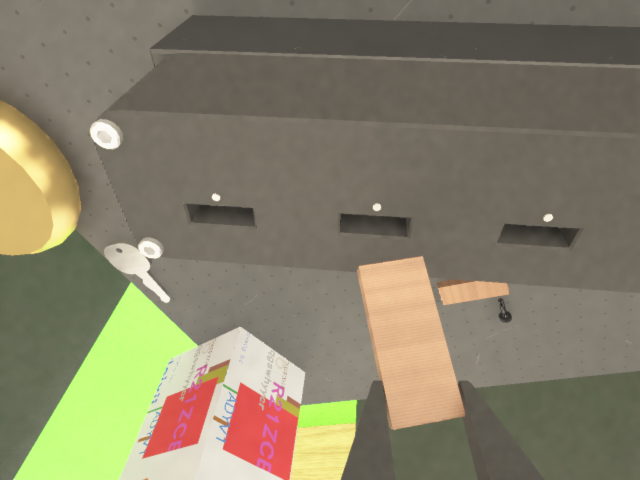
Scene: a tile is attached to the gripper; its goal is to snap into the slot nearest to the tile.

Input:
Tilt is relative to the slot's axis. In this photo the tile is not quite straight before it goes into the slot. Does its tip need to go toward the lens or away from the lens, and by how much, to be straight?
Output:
Away from the lens, 29°
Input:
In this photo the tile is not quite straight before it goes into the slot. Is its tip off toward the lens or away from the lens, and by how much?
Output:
Toward the lens, 29°
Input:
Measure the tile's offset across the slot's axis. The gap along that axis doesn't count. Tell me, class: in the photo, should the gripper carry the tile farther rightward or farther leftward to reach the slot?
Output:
It should carry it farther leftward.
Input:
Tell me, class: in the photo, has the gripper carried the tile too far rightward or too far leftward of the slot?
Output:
It has carried it too far rightward.
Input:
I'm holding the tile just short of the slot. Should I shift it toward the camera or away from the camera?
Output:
I should shift it toward the camera.
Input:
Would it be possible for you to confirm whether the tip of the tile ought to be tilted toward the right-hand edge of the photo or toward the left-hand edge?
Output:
It ought to be tilted toward the right-hand edge.
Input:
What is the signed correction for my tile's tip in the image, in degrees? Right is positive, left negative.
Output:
12°
